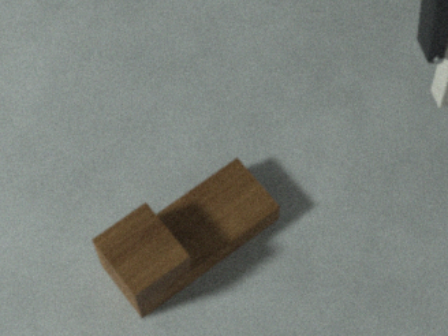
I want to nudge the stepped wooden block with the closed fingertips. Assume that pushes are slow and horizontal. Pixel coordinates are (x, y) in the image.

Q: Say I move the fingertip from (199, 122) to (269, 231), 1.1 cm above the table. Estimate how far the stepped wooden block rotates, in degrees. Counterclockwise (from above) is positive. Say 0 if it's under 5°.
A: -42
